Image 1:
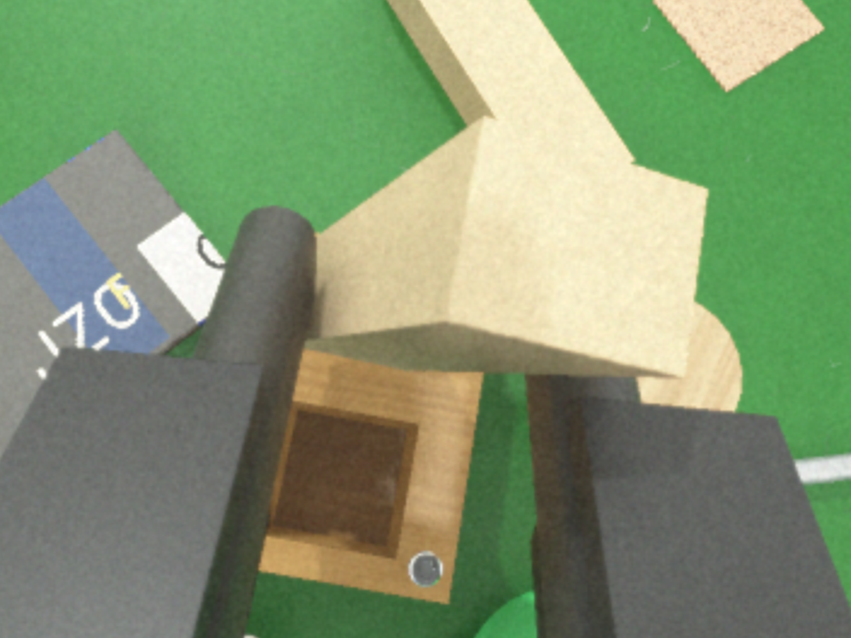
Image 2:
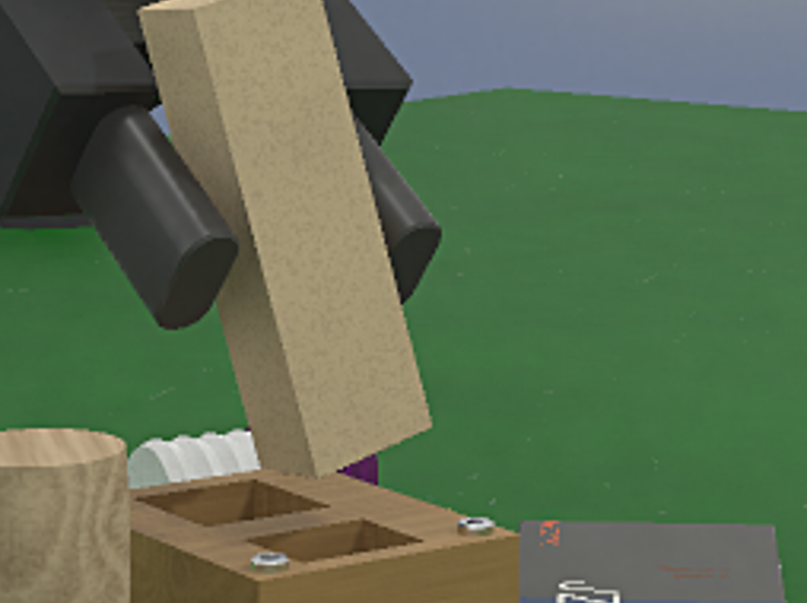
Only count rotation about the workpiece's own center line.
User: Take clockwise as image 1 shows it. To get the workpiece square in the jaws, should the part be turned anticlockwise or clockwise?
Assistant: Anticlockwise
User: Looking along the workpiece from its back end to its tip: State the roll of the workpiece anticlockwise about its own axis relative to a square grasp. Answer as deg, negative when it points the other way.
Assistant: -6
